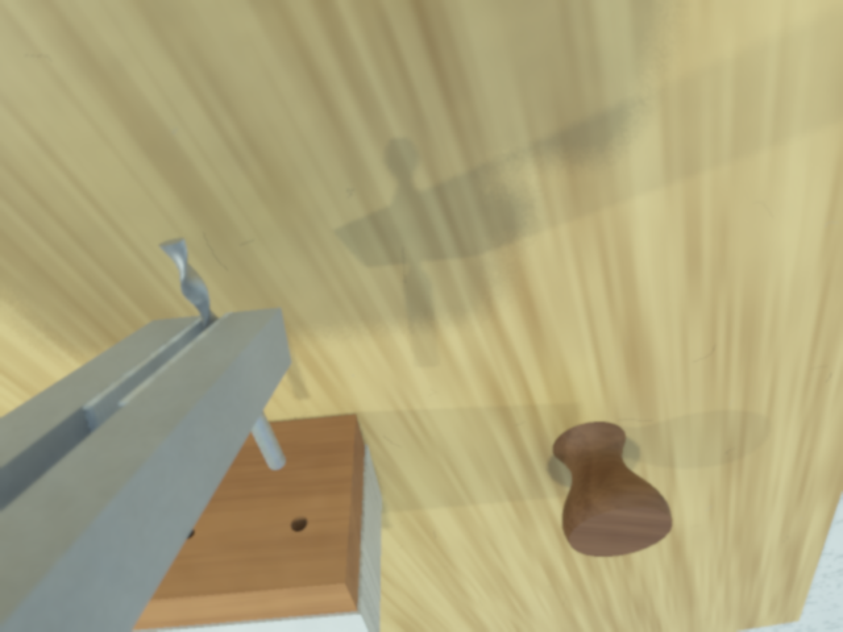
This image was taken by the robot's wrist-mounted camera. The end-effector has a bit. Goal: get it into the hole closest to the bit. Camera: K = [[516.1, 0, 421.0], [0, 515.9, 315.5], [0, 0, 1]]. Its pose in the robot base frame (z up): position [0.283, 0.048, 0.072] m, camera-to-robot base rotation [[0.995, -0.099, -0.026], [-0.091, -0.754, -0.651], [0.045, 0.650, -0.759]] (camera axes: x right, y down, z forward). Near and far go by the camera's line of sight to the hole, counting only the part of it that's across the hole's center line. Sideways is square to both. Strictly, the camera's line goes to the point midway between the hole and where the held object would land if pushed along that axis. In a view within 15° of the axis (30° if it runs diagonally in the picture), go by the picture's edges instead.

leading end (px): (277, 463)
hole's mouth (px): (299, 523)
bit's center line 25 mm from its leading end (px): (243, 392)
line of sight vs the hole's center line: 32°
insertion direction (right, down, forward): [0.09, 0.75, 0.65]
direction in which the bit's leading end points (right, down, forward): [0.09, 0.75, 0.65]
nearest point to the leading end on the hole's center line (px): (279, 483)
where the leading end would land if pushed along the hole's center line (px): (297, 503)
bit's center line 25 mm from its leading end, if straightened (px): (243, 392)
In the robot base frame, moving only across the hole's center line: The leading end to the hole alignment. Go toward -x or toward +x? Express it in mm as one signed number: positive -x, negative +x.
-1.3
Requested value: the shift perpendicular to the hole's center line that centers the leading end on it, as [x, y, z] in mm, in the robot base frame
[1.3, 0.0, 5.5]
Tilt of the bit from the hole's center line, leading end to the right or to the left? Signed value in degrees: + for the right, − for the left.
0
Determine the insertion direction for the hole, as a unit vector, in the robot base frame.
[0.00, -1.00, 0.00]
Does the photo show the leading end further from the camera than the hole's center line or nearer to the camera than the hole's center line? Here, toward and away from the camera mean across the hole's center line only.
further
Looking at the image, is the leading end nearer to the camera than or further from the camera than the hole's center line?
further
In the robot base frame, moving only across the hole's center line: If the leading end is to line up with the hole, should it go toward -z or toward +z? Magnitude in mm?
5.5 mm +z
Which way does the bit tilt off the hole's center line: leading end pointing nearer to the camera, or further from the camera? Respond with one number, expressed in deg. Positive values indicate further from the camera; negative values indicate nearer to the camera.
0
